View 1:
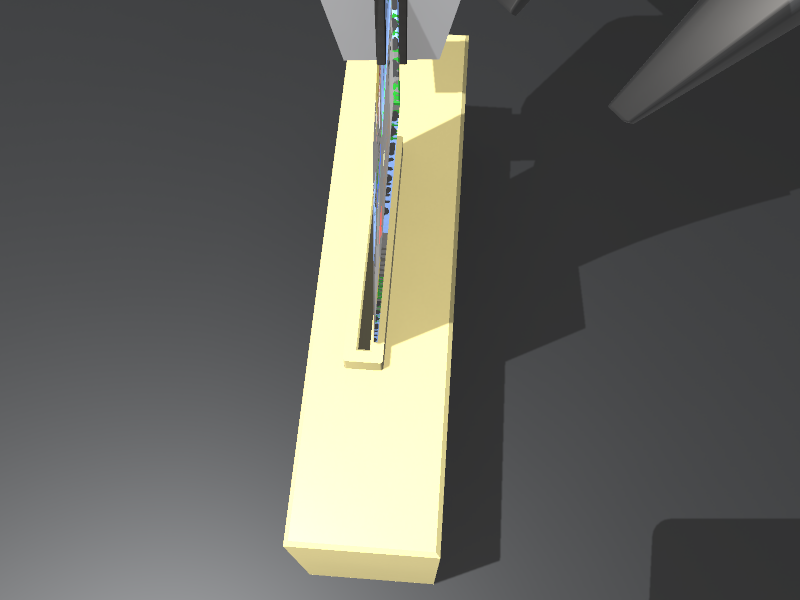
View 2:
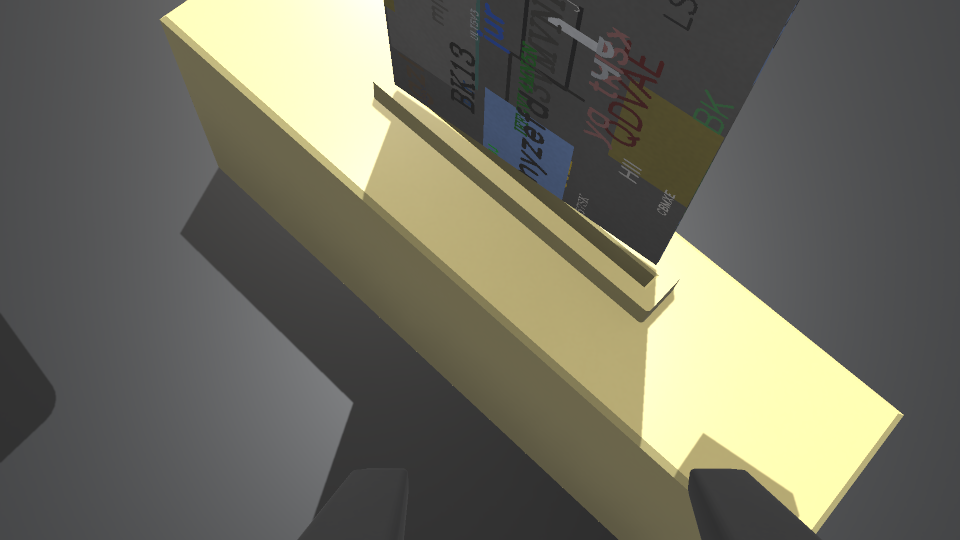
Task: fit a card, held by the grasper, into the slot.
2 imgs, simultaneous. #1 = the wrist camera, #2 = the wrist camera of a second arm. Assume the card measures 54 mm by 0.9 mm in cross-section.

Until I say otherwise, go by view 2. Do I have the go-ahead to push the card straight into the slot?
Not yet. Tilt the card's tail end 3.5 degrees further from the camera, pivoting on its tip. Turn it 5.3 degrees clockwise, as seen from its tail end. Then guide it straight in.
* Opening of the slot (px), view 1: [374, 241]
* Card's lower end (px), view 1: [375, 237]
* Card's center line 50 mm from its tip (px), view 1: [383, 107]
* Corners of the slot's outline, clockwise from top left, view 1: [379, 145], [389, 145], [369, 349], [357, 348]
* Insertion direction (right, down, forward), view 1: [0.01, 0.42, 0.91]
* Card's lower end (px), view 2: [521, 169]
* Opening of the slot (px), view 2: [520, 173]
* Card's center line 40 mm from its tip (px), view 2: [540, 16]
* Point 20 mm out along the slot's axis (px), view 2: [534, 103]
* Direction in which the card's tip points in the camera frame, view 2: [-0.02, 0.37, 0.93]
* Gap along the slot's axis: 1.5 mm
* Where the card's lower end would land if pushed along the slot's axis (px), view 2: [520, 174]
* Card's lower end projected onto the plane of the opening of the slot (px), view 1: [375, 240]
